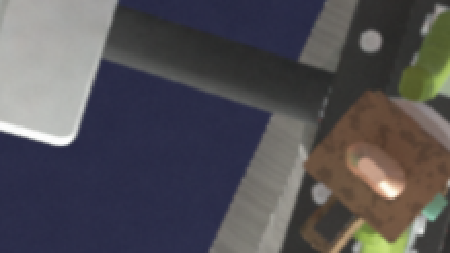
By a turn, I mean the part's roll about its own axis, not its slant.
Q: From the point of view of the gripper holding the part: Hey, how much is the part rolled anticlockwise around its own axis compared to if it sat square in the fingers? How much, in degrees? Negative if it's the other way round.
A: 24
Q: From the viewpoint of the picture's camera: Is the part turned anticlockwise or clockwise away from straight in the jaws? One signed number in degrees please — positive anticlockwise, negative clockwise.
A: -24
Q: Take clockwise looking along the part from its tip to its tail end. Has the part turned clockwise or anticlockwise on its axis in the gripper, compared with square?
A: Clockwise
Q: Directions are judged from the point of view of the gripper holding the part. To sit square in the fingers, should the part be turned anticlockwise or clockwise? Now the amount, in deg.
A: Clockwise, 24°
